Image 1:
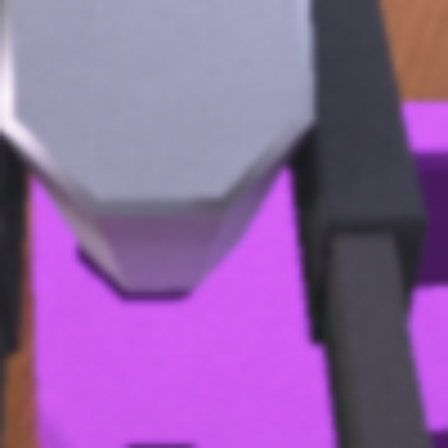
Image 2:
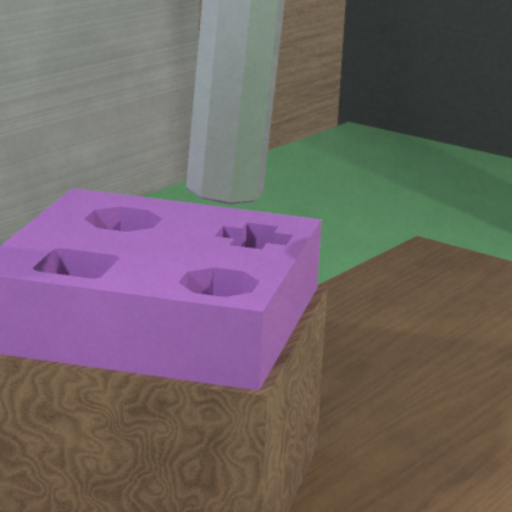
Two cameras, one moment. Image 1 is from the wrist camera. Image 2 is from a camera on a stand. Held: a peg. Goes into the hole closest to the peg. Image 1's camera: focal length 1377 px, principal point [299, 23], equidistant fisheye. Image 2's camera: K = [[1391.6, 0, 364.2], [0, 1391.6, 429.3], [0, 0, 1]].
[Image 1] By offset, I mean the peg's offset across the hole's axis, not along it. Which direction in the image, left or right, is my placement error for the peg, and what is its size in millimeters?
Left, 0.8 mm
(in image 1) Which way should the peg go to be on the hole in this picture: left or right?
right
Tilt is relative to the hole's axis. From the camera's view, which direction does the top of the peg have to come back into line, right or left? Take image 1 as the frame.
Right
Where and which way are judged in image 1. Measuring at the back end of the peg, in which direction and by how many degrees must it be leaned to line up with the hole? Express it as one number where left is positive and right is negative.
-4°
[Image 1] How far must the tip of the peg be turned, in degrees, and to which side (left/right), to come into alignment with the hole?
4 degrees, left
